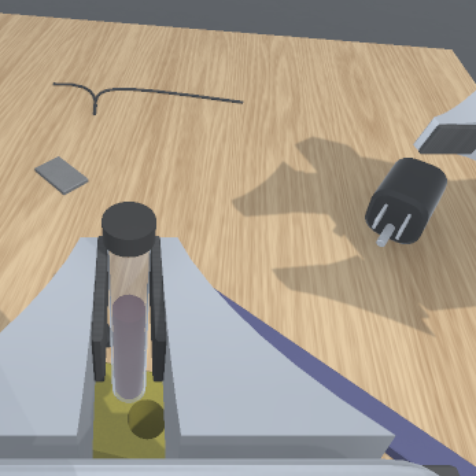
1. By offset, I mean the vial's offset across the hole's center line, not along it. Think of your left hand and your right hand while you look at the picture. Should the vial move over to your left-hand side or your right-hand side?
It should move over to the right-hand side.
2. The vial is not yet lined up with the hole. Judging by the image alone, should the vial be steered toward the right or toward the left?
Toward the right
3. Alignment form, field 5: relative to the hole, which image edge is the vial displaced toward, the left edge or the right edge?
Left edge
